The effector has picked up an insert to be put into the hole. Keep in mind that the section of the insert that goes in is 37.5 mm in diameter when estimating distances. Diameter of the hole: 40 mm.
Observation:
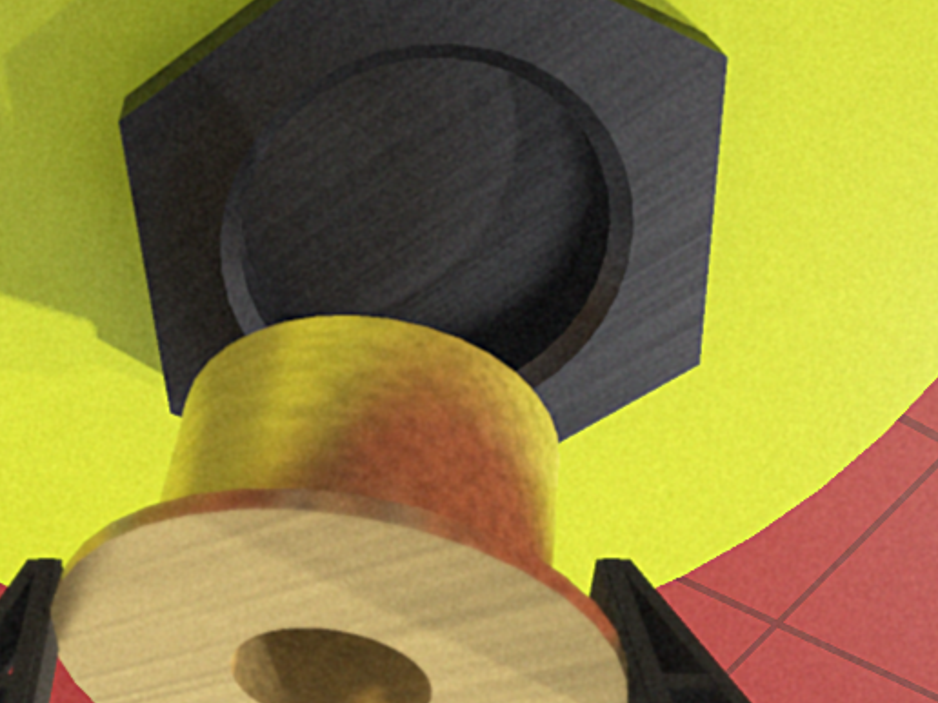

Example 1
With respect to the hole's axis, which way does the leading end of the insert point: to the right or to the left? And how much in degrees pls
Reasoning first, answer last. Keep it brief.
Leading end at [367, 448]
20 mm back along its center line: [340, 618]
If it were straight, that would be at [382, 575]
The difference has a component of 51.0 px to the left
At about 11.17 px/mm, that's 51.0 / 11.17 = 4.6 mm
Its tail end leans asin(4.6 / 20) = 13° that way, so its leading end points to the right
=> 13° right

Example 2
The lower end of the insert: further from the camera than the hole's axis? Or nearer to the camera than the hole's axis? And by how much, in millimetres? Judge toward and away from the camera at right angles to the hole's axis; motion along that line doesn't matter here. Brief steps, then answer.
Leading end at [367, 448], hole at [425, 250]
Gap along the axis ≈ 19.4 mm
Pushed straight in, it lands at [356, 353]
Its miss has a component of 88.9 px further from the camera
Scale that way ≈ 8.09 px/mm
Offset = 88.9 / 8.09 = 11.0 mm
=> 11.0 mm further

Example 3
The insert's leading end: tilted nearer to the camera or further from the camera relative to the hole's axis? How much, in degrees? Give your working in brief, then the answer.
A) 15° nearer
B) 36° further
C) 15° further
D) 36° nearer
Leading end at [367, 448]
20 mm back along its center line: [340, 618]
If it were straight, that would be at [382, 575]
The difference has a component of 45.1 px further from the camera
At about 8.59 px/mm, that's 45.1 / 8.59 = 5.3 mm
Its tail end leans asin(5.3 / 20) = 15° that way, so its leading end points nearer to the camera
=> A

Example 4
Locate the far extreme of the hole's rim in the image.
[448, 405]

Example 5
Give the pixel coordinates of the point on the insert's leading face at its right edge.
[558, 450]

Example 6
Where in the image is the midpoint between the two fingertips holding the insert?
[328, 580]

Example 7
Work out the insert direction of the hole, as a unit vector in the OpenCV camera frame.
[0.00, -0.57, 0.82]

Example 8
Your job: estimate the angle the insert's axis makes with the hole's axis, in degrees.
20
